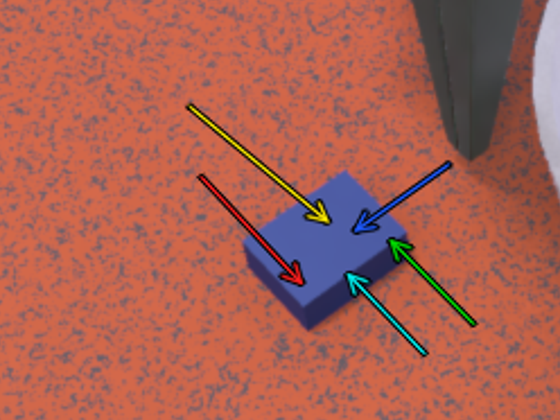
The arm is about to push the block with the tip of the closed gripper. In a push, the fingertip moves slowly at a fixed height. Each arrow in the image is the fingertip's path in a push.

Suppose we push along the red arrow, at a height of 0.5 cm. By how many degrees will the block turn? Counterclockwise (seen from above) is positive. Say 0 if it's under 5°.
45
